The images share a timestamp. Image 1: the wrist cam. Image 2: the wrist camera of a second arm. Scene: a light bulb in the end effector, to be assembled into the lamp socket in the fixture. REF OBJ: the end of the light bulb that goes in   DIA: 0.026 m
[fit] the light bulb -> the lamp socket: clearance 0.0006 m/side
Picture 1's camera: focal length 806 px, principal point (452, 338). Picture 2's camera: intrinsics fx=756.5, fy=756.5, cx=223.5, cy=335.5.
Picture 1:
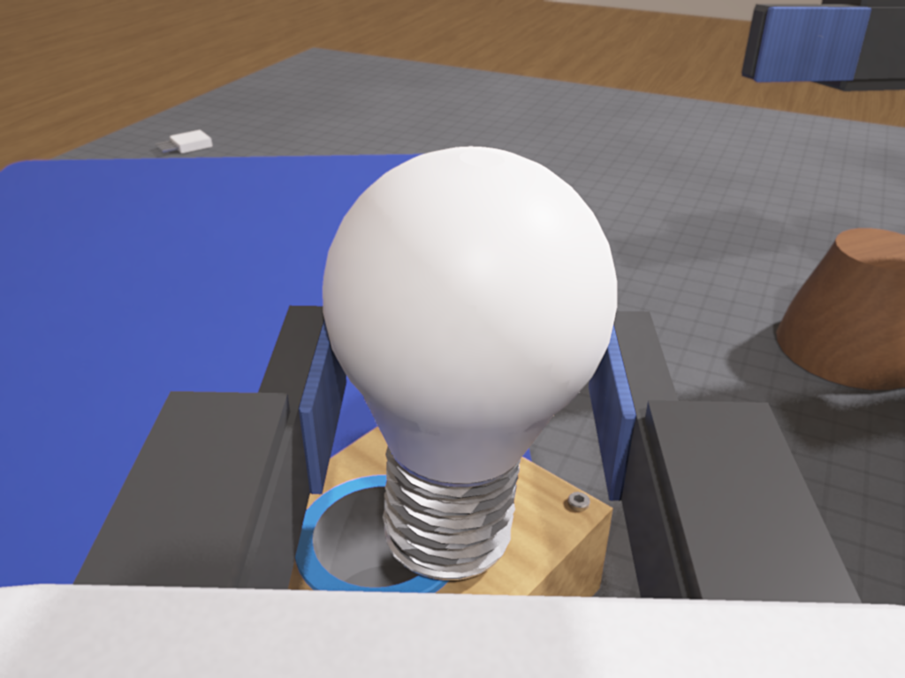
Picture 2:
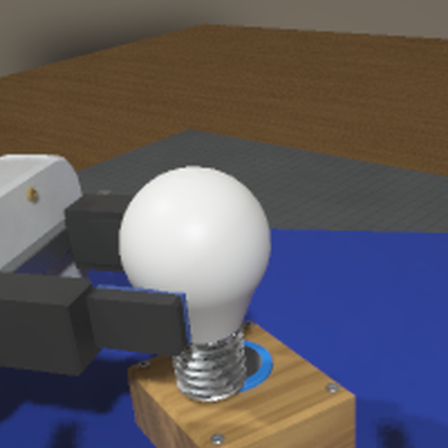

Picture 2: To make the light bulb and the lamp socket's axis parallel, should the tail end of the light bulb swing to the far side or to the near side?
far side
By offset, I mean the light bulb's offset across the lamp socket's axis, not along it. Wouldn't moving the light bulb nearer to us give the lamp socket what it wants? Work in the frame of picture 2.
No
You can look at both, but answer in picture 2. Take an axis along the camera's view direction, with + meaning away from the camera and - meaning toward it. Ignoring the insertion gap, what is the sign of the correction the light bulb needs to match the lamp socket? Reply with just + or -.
+
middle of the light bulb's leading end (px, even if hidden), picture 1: (446, 533)
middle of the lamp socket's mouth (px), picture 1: (380, 533)
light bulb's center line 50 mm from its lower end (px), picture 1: (466, 324)
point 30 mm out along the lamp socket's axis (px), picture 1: (372, 420)
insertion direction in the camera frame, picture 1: [0.00, 0.83, 0.56]
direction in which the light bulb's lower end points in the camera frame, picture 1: [-0.07, 0.84, 0.54]
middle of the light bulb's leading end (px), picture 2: (211, 380)
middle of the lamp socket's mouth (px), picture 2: (225, 362)
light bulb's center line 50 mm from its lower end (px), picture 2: (197, 259)
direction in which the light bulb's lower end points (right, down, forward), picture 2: [0.08, 0.81, 0.58]
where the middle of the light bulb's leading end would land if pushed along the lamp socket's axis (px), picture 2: (212, 382)
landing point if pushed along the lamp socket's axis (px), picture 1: (446, 537)
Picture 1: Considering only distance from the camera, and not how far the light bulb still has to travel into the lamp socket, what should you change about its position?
Move it farther from the camera
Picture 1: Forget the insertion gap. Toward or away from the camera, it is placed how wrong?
Too much toward the camera
